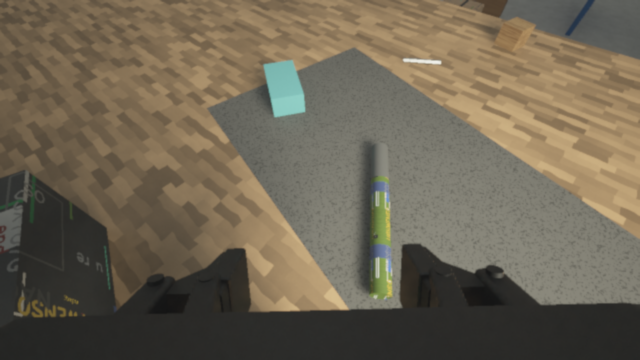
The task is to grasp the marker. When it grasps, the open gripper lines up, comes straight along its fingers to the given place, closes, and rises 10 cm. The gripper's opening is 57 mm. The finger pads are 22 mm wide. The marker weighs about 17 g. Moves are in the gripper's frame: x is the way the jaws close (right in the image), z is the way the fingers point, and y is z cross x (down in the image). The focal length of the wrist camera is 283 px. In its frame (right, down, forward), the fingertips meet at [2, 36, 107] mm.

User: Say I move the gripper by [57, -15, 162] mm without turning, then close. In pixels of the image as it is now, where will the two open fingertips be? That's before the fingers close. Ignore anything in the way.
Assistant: [352, 159] and [414, 157]

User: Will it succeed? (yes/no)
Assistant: yes

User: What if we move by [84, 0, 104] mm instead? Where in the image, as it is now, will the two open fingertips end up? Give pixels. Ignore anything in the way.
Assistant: [398, 192] and [476, 190]

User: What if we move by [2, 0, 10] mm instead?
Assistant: [259, 263] and [398, 259]

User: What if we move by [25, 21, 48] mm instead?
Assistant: [318, 260] and [420, 258]

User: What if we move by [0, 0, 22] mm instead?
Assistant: [260, 249] and [386, 246]

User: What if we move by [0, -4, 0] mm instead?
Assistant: [248, 268] and [400, 264]

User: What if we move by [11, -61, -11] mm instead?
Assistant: [257, 109] and [455, 103]

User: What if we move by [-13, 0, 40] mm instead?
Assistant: [242, 232] and [352, 229]

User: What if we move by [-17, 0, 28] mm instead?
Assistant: [227, 244] and [348, 241]
